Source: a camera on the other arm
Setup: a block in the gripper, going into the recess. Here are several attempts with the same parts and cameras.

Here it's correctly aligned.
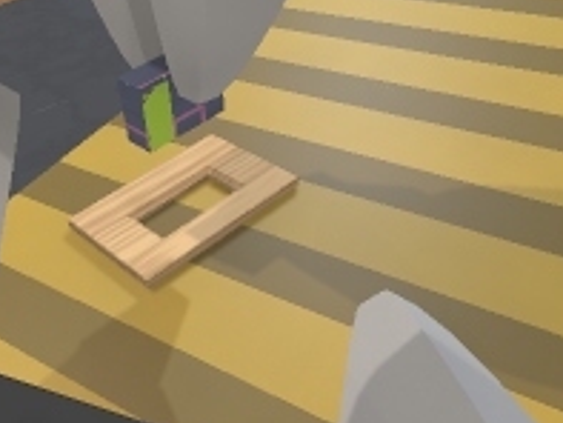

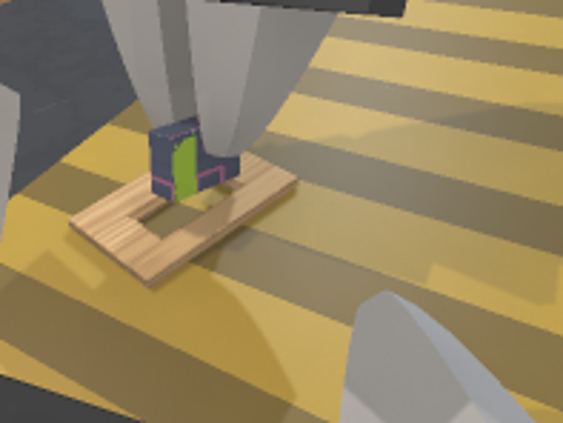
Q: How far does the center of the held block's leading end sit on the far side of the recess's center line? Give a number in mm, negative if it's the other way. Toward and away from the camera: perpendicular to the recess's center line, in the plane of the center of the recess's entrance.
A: -1.3
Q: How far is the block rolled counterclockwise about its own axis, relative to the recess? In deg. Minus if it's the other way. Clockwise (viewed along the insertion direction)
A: +3
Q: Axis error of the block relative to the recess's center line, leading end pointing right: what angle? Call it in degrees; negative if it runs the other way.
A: -5
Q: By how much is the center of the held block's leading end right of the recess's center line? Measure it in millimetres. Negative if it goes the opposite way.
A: +4.0
